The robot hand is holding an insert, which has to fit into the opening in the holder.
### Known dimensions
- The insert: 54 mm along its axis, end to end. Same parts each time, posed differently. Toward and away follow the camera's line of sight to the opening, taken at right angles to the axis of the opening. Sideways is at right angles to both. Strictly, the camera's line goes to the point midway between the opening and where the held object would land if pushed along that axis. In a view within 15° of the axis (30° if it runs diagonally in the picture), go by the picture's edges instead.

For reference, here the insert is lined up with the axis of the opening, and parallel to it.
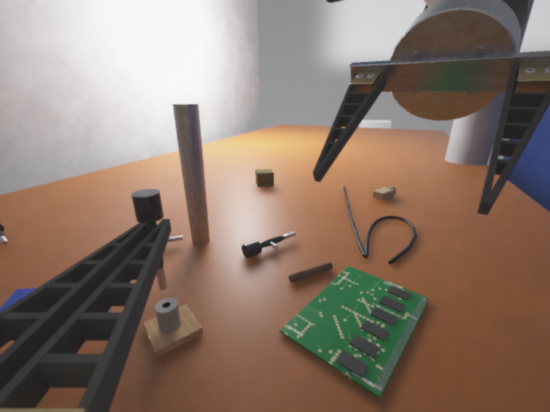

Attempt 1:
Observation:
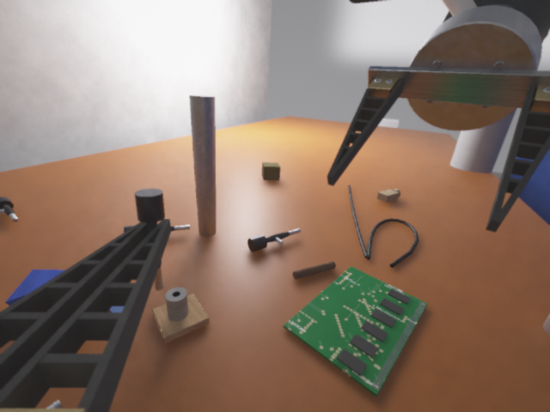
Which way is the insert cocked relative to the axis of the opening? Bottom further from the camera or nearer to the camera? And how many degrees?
3 degrees nearer
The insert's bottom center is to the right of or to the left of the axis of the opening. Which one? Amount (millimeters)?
8.3 mm left
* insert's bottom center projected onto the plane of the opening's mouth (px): (160, 302)
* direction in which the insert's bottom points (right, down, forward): [-0.06, 0.93, 0.36]

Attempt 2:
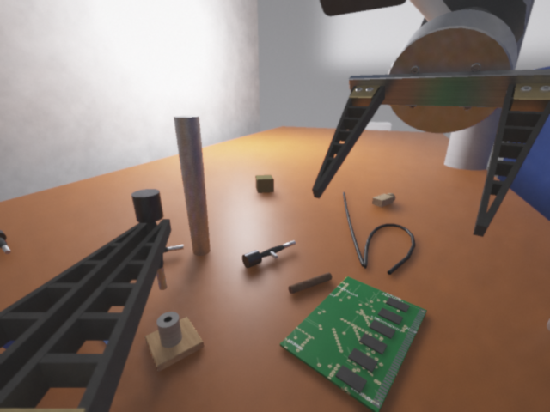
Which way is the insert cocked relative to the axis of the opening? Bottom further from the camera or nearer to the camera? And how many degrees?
0 degrees
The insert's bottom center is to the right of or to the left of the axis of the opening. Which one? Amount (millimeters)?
0.5 mm right
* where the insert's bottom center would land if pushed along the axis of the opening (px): (168, 317)
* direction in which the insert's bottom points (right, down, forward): [0.00, 0.93, 0.37]

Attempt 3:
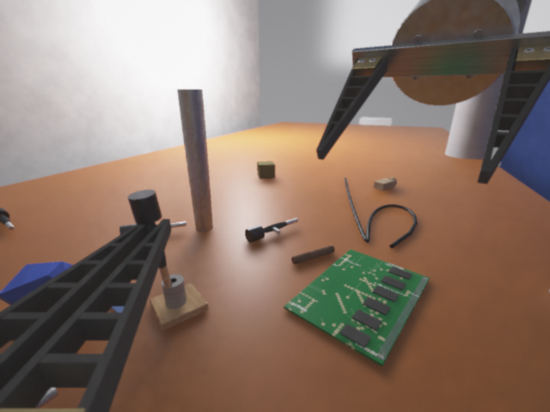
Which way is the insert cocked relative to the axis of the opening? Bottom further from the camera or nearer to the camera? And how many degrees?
1 degree further
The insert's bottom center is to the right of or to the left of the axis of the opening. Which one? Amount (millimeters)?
2.6 mm left
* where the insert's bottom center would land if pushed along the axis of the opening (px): (168, 287)
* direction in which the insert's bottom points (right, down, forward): [0.07, 0.91, 0.41]

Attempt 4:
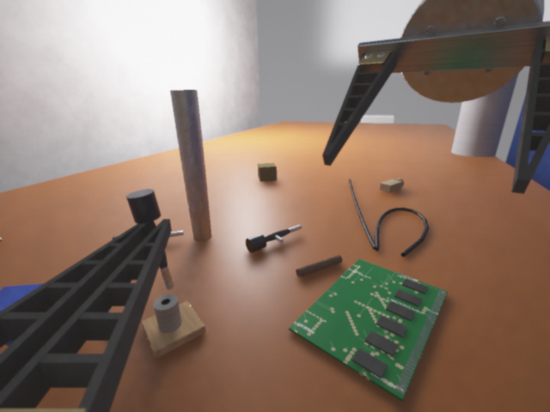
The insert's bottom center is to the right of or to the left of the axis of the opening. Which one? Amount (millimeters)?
3.5 mm right
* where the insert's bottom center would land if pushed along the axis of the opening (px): (170, 290)
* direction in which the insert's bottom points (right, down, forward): [0.12, 0.92, 0.38]

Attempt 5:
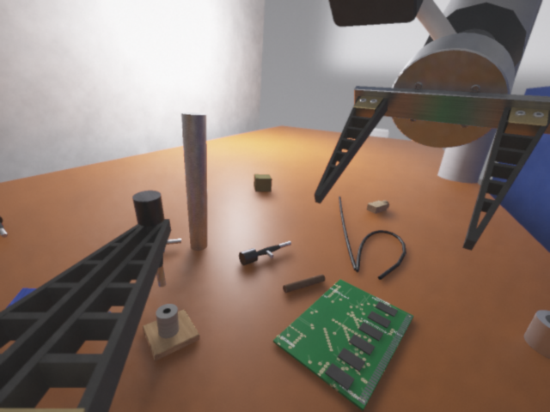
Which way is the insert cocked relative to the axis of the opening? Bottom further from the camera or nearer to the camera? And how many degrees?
4 degrees further
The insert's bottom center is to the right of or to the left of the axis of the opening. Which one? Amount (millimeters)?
1.0 mm left
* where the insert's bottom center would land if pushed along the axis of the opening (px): (165, 312)
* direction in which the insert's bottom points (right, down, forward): [-0.06, 0.89, 0.46]

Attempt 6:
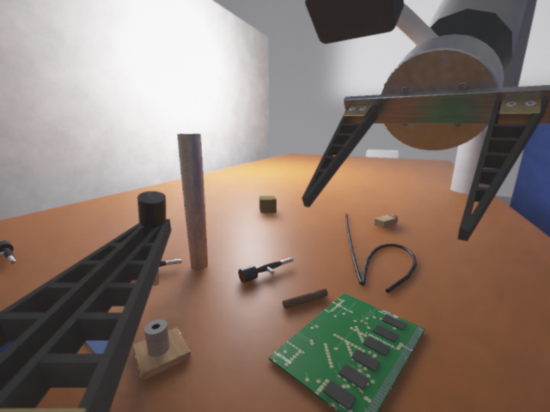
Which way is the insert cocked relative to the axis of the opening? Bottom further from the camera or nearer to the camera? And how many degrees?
16 degrees further
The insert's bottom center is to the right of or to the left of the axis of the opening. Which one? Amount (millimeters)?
2.6 mm right
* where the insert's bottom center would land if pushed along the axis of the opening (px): (160, 320)
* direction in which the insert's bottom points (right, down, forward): [-0.17, 0.86, 0.47]

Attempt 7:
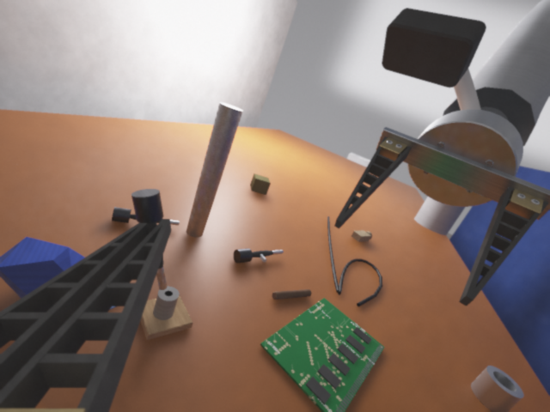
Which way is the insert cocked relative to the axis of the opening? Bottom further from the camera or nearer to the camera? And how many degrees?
4 degrees nearer
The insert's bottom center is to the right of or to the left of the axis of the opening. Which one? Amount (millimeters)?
3.6 mm left
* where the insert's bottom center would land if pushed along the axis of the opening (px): (159, 303)
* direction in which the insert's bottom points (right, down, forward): [0.00, 0.93, 0.37]
